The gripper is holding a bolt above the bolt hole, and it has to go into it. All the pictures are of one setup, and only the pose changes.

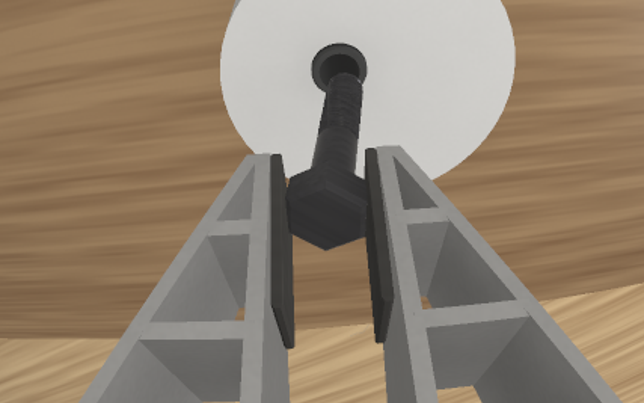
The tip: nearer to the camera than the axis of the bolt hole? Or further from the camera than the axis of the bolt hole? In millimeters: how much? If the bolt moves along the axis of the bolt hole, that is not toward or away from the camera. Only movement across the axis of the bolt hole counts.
further, 2 mm

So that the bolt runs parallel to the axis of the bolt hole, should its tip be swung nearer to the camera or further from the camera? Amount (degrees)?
nearer, 2°

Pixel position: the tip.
(345,88)

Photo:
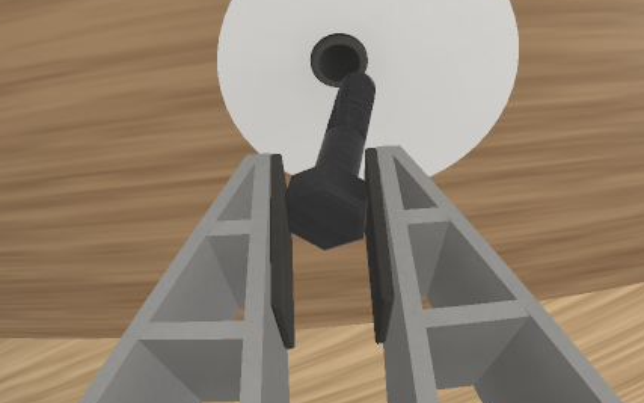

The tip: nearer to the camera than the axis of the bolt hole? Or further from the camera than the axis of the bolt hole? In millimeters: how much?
further, 4 mm

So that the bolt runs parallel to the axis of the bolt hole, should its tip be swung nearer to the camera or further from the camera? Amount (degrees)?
nearer, 2°

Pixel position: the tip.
(358,87)

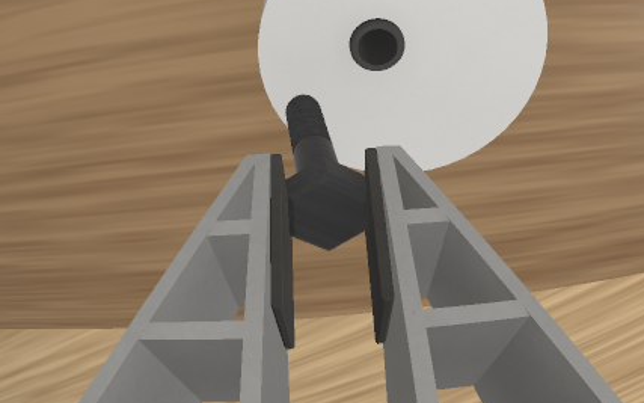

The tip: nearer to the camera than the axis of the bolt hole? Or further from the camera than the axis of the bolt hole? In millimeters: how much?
further, 7 mm

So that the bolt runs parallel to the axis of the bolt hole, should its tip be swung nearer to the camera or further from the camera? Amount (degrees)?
nearer, 9°

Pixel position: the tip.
(302,110)

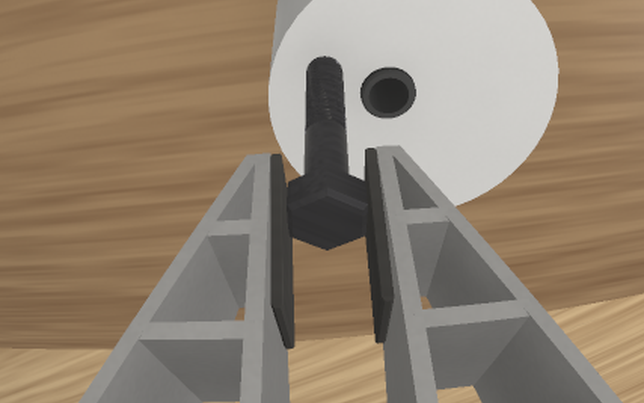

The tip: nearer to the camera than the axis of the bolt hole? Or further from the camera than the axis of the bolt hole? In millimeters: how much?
nearer, 7 mm

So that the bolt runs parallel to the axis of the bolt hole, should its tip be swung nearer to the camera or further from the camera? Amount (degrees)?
further, 5°

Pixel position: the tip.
(324,70)

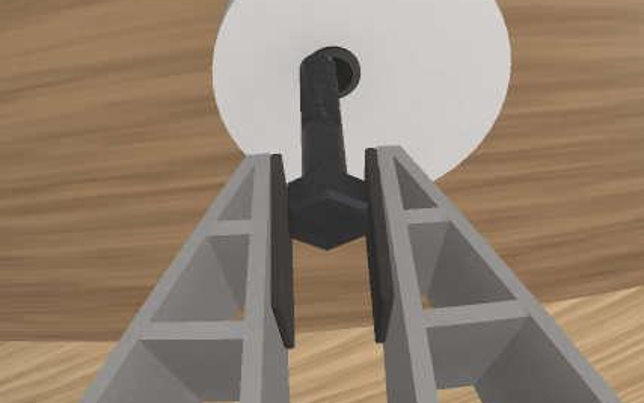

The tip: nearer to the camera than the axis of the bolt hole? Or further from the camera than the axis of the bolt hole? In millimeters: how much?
nearer, 3 mm

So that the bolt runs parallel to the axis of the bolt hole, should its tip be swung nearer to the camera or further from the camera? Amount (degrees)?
further, 7°

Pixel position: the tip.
(317,67)
